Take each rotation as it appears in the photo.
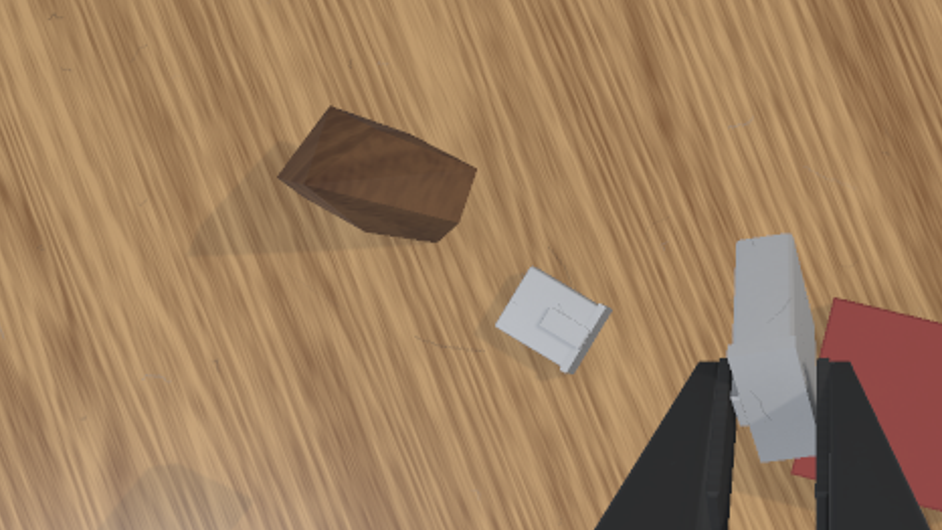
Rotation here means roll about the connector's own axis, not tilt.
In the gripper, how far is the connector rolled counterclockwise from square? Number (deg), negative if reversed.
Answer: 8.9

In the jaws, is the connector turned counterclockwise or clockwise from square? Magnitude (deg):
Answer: counterclockwise, 8.9 degrees
